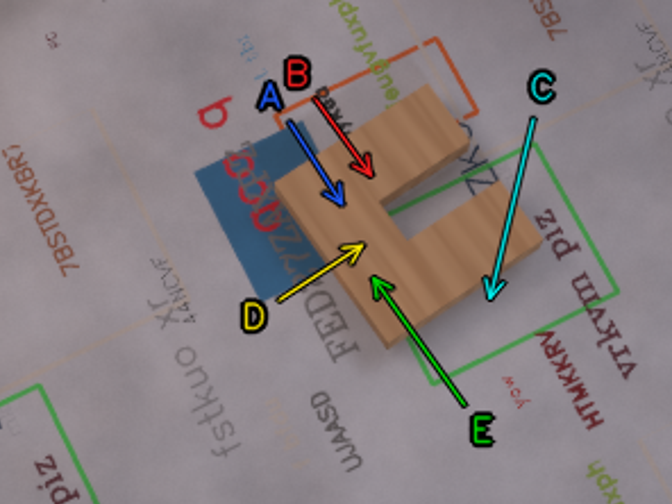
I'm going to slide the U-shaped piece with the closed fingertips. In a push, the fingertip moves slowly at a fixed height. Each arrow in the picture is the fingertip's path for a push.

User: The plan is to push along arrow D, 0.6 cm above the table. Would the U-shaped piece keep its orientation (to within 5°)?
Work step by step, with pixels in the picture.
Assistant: The push goes from [279, 300] to [361, 245].
In the picture, it goes mostly right.
The center of mass is at [402, 219].
The push's line passes through the center of mass.
Pushing right, through the center of mass, slides it with almost no turn.
Answer: Yes.
